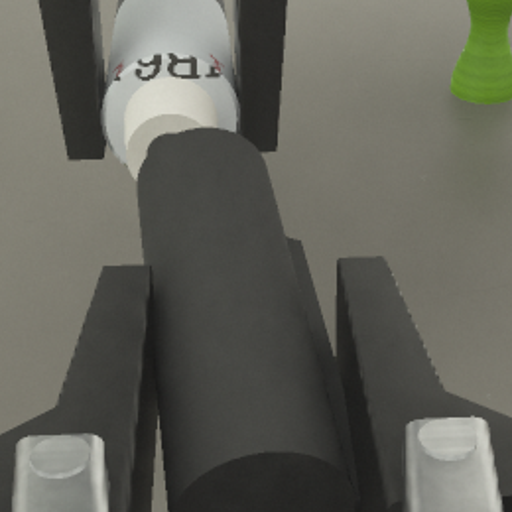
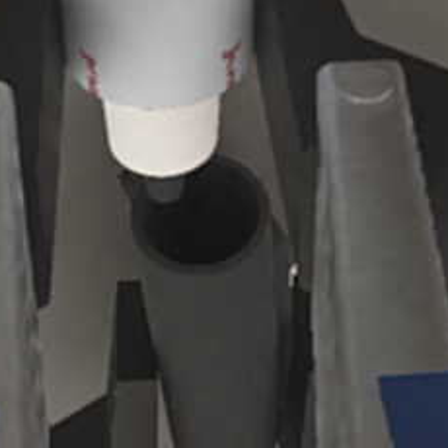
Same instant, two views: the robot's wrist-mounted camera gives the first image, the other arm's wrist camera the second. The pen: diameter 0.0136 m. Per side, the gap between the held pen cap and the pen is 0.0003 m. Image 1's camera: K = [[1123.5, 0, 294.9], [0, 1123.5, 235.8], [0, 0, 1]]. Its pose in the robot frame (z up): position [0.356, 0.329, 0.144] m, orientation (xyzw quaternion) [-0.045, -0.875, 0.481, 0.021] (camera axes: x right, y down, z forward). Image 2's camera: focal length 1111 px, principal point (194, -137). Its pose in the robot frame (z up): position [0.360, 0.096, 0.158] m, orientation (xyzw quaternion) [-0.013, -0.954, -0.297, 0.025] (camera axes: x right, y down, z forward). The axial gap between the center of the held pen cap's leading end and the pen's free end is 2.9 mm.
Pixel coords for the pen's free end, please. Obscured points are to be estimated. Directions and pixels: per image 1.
(171, 181)
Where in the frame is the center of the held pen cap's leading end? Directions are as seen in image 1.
(202, 183)
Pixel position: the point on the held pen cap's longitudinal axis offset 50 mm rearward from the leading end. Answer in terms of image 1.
(257, 484)
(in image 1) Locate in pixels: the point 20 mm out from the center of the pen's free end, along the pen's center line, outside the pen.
(171, 255)
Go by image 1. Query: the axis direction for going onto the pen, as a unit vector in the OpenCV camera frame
[-0.10, -0.46, 0.88]
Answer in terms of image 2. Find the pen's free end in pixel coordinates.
(165, 189)
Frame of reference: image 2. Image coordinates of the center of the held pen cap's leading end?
(200, 211)
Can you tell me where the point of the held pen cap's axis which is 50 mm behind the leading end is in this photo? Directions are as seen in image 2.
(223, 408)
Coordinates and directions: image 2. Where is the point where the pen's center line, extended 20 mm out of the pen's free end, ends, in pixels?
(169, 303)
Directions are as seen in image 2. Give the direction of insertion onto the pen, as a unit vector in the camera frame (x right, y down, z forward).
[-0.01, -0.87, -0.50]
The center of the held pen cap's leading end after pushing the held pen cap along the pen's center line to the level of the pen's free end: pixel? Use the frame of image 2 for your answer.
(199, 193)
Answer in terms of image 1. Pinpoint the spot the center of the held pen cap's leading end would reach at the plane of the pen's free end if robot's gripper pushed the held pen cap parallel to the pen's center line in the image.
(202, 173)
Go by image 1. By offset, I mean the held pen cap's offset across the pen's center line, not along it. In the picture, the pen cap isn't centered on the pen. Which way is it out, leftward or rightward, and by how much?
Rightward, 4.0 mm
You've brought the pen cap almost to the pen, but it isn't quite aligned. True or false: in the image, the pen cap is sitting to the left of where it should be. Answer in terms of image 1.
False
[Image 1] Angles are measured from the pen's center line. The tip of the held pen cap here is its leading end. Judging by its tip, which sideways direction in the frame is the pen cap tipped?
Left
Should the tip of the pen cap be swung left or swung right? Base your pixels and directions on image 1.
It should be swung right.
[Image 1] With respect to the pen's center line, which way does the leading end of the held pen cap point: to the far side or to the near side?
Near side
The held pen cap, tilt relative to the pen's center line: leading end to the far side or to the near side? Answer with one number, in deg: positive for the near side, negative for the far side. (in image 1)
9
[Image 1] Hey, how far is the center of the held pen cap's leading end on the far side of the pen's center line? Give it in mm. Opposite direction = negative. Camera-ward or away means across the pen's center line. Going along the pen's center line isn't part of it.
-1.1
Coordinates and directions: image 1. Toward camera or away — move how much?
1.1 mm away from the camera.
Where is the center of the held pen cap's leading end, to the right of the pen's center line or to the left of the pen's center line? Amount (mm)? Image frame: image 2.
Right, 4.0 mm
